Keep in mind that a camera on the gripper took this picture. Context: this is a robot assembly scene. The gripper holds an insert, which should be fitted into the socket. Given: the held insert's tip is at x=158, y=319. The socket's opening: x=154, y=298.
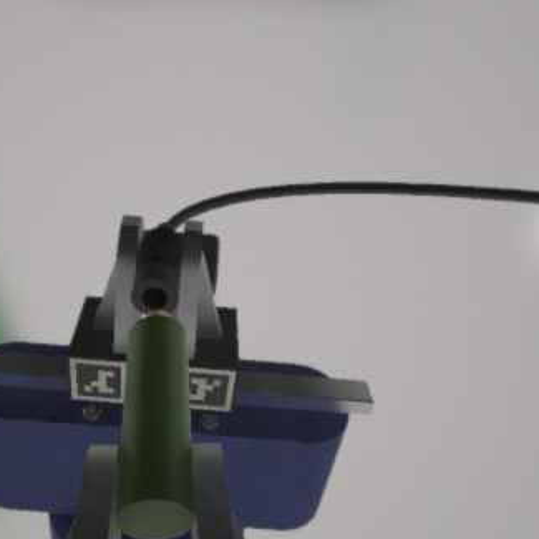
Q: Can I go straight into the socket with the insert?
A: No. Tilt the insert's back end 4° left, pivoting on its tip. Shift the insert 1 mm left. Then push it straight in.
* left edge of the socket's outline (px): x=140, y=296
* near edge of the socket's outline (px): x=156, y=287
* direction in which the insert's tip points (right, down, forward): [-0.03, -0.64, 0.77]
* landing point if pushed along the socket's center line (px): x=160, y=298
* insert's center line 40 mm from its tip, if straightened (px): x=137, y=480
